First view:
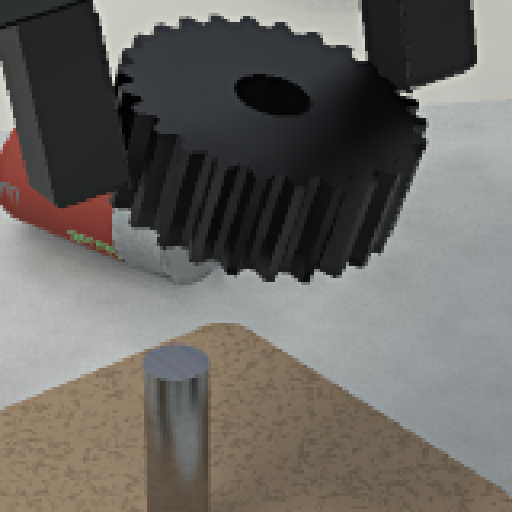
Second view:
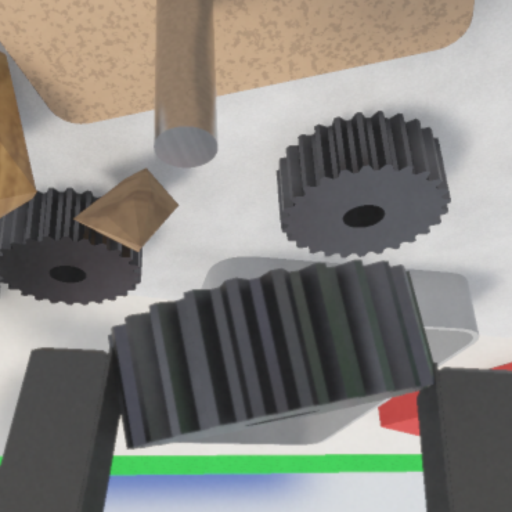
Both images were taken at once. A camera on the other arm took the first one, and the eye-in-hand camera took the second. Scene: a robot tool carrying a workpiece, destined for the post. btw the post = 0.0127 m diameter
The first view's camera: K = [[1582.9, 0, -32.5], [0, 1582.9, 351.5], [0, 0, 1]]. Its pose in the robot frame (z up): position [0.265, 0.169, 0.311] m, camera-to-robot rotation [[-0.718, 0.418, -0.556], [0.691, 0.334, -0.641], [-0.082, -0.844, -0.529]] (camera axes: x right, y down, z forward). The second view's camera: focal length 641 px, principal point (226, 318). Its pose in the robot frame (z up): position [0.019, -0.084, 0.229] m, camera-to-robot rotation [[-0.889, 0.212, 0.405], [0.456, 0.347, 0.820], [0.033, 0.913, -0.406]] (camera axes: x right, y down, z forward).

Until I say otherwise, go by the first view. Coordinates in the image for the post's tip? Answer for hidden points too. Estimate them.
(176, 361)
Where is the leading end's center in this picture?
(243, 187)
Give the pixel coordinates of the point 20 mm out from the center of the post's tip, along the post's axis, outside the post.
(174, 270)
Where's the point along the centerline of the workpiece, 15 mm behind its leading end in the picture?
(266, 116)
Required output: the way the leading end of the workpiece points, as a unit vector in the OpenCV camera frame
[-0.14, 0.75, 0.65]
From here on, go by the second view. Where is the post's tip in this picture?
(186, 148)
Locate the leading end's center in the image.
(258, 311)
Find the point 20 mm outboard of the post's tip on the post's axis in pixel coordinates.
(186, 235)
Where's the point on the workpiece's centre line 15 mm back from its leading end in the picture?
(276, 393)
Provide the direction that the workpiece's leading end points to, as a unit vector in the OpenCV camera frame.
[-0.20, -0.96, 0.20]
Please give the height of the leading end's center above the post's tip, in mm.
35.0 mm
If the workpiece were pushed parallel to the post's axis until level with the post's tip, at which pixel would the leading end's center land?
(249, 153)
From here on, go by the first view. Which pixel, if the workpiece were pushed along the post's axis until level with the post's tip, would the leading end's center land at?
(242, 353)
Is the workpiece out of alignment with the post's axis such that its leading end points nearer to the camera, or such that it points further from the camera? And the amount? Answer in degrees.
further, 7.4°
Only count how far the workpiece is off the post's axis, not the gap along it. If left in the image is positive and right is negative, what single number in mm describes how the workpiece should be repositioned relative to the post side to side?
+12.4 mm
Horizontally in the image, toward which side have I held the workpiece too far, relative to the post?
The right.
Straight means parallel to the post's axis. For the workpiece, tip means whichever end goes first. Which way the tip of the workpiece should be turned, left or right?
It should be turned to the right.
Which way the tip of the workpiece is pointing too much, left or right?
It points too much to the left.
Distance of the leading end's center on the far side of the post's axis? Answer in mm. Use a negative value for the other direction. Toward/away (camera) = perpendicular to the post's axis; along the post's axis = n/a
3.1
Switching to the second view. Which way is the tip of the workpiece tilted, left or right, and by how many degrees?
Left, 9.5 degrees
